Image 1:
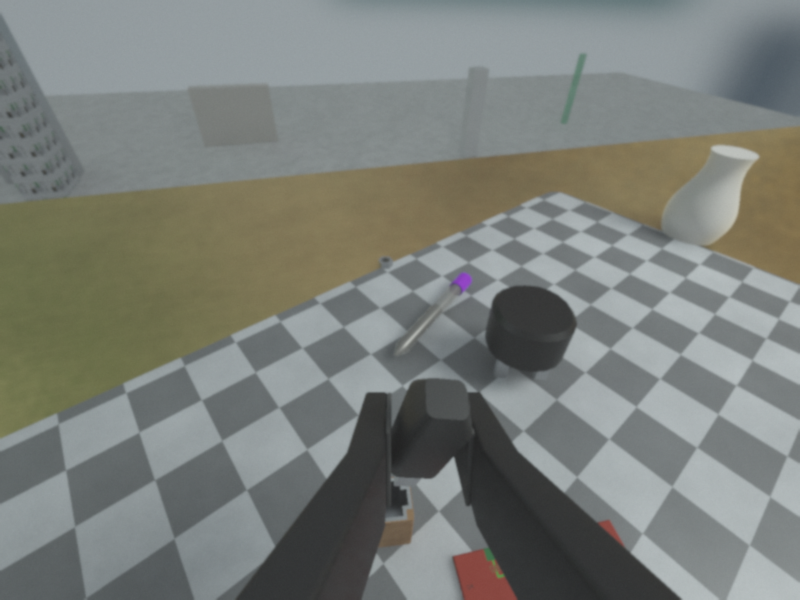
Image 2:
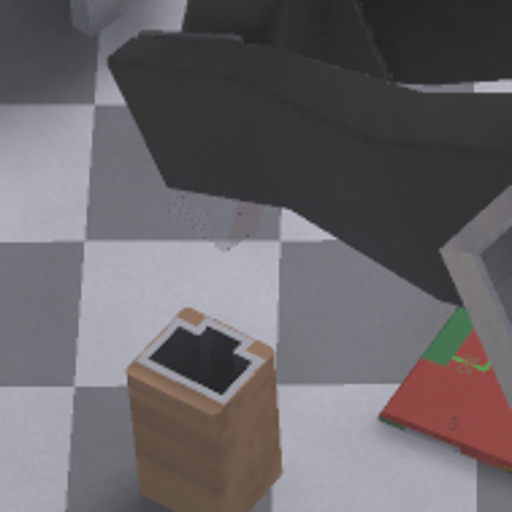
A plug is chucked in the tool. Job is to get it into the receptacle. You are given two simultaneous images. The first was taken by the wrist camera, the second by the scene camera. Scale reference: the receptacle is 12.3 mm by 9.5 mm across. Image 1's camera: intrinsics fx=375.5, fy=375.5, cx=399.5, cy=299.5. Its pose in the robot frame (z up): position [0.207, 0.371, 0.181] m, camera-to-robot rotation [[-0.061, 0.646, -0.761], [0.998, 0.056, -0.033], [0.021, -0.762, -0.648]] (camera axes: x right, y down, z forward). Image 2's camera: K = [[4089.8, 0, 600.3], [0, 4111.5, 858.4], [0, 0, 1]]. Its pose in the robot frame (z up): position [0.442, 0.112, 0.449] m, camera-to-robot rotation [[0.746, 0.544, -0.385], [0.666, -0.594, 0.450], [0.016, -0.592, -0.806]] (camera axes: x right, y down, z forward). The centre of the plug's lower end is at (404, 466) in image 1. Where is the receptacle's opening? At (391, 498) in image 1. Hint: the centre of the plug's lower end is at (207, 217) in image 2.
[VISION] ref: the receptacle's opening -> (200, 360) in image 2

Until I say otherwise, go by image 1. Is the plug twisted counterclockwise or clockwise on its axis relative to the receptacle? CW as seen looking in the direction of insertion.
Clockwise
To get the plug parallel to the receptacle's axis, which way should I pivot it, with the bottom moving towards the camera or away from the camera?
Towards
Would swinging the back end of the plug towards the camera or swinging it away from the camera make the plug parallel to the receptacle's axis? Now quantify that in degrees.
10.1° away
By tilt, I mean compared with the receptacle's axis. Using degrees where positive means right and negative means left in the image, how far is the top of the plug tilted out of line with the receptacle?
8.9°
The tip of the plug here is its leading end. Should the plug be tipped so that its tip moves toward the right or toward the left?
Its tip should move toward the right.
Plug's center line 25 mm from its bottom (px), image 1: (420, 440)
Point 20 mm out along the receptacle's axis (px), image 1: (391, 473)
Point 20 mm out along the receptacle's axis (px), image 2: (191, 256)
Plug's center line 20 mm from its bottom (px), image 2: (234, 107)
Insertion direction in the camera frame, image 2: [-0.02, 0.59, 0.81]
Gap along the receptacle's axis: 24 mm
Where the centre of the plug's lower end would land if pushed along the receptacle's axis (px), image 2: (218, 343)
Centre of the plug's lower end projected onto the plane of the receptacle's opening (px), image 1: (402, 498)
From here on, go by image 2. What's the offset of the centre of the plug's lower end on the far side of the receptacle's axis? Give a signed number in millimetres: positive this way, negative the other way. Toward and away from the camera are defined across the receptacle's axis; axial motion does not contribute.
3
